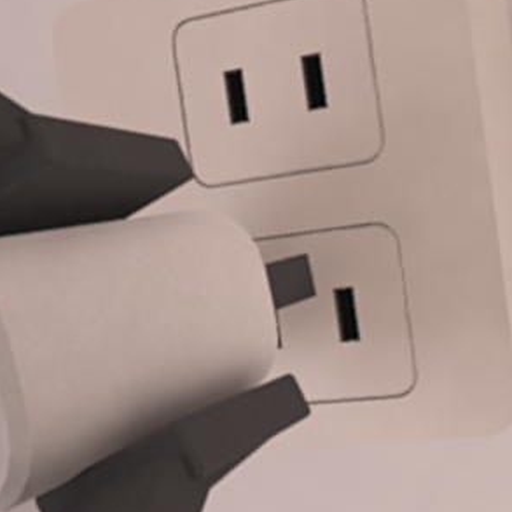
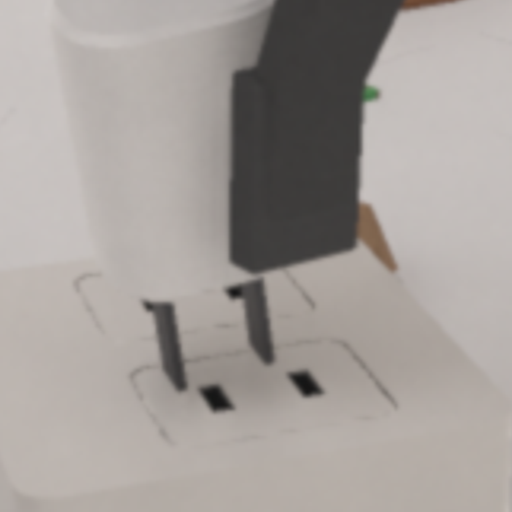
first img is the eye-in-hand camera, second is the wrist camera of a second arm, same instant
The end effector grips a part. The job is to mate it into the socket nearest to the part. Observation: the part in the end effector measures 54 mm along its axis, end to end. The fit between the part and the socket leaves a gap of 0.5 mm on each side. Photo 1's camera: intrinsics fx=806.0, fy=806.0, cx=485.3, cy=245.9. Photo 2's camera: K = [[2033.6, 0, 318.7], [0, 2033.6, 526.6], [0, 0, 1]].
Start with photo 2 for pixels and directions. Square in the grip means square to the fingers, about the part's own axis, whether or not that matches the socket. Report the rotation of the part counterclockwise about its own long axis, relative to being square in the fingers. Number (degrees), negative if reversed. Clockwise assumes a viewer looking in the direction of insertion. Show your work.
Across its leading end, its midline runs from (170, 383) to (267, 354)
Square in the fingers, that would run from (178, 390) to (259, 347)
So it's rolled about 18° clockwise
Answer: -18

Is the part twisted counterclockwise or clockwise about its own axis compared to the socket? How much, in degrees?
counterclockwise, 3°

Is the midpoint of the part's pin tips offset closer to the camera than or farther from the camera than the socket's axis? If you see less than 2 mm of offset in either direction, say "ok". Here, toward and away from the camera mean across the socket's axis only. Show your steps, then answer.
Photo 2: leading end at (219, 368), socket at (261, 390)
Photo 1: leading end at (273, 280), socket at (307, 318)
Let g be the gap along the axis, d the offset away from photo 2's camera, and s the offset to the right in photo 2
s ≈ -5.5 mm
In photo 2 it looks 3.2 mm out along the axis: 0.89 g + 0.45 d + 0.01 s = 3.2
In photo 1 it looks -6.9 mm across the axis (down is positive): -0.89 d + 0.46 s = -6.9
Solving: g = 1.2 mm, d = 4.9 mm
Answer: farther

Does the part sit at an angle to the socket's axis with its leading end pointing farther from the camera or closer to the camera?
farther

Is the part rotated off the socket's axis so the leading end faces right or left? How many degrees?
right, 6°

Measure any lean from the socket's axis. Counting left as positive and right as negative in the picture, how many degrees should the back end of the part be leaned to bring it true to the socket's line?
-6°

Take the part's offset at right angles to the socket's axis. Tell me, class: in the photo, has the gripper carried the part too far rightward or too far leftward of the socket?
It has carried it too far leftward.

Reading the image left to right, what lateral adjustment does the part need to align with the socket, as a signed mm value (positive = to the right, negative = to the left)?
+5.5 mm
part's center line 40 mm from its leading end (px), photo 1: (37, 352)
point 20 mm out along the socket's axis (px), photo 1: (232, 343)
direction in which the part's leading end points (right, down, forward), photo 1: [0.35, -0.14, 0.93]
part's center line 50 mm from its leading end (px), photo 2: (165, 22)
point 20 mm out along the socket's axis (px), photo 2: (257, 253)
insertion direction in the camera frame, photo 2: [0.01, 0.86, 0.51]
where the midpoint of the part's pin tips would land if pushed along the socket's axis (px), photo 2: (219, 376)
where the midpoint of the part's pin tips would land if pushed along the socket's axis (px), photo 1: (277, 279)

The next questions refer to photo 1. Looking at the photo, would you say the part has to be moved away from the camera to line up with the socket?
No
